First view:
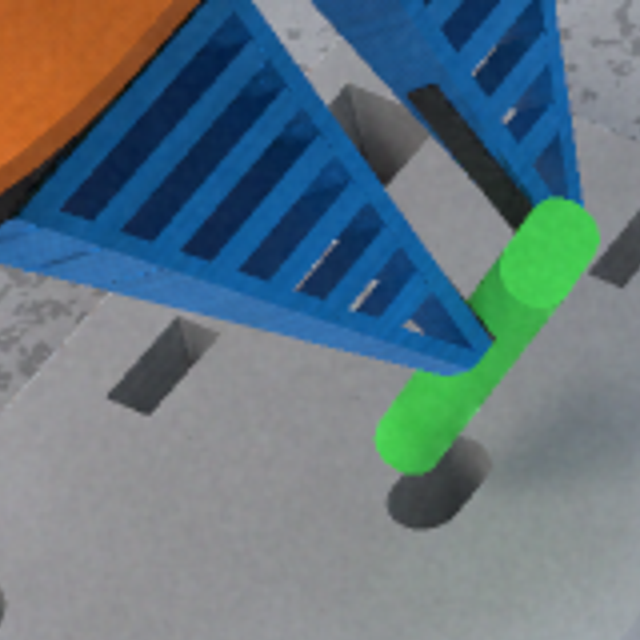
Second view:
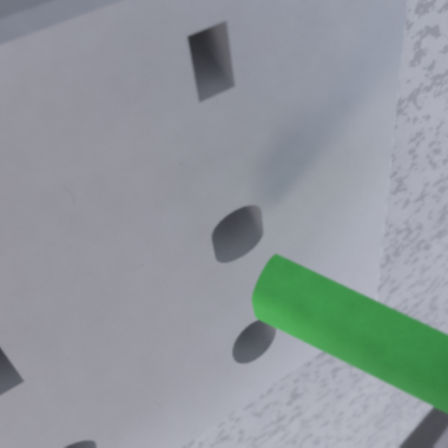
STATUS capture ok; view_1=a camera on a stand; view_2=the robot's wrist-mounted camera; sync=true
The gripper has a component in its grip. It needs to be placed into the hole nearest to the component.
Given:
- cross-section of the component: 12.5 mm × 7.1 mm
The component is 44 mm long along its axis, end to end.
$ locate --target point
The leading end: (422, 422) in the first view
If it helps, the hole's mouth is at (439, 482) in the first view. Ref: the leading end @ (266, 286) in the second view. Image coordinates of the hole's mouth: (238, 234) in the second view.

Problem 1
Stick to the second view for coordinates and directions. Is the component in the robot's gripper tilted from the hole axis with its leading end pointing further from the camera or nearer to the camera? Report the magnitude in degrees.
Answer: Nearer, 8 degrees
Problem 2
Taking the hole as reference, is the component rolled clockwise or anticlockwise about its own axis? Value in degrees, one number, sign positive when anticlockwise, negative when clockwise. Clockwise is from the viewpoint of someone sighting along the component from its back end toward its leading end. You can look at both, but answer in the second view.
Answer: 4
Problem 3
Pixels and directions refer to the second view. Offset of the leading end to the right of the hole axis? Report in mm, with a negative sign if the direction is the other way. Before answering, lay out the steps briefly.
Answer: Leading end at (266, 286), hole at (238, 234)
Gap along the axis ≈ 9.3 mm
Pushed straight in, it lands at (236, 236)
Its miss has a component of 2.6 px to the left
Scale that way ≈ 7.16 px/mm
Offset = 2.6 / 7.16 = 0.4 mm
Answer: -0.4
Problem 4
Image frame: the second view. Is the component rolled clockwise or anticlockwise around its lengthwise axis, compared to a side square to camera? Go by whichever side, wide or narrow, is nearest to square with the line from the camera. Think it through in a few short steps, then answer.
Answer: Across its leading end, its midline runs from (253, 309) to (279, 263)
Square to the camera, that would run from (254, 310) to (278, 261)
So it's rolled about 17° clockwise
Answer: Clockwise
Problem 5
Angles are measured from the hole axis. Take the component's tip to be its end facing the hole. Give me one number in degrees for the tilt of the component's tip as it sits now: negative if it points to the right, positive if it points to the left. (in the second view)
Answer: +30°
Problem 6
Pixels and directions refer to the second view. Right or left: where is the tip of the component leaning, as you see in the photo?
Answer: left
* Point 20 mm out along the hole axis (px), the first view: (408, 353)
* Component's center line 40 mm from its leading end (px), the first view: (538, 267)
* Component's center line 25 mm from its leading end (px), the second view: (429, 365)
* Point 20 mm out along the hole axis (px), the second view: (307, 348)
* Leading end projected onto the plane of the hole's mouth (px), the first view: (436, 481)
